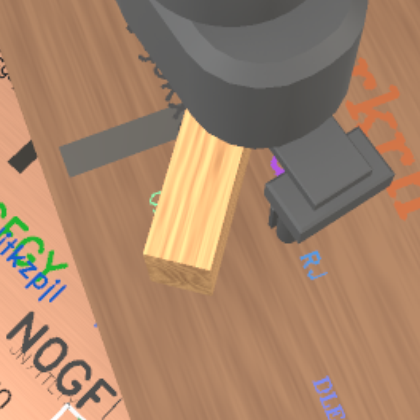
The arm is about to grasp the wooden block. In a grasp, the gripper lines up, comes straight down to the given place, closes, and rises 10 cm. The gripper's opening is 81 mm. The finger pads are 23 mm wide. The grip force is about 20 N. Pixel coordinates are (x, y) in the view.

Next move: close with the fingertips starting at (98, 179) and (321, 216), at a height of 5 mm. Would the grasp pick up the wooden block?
Yes.
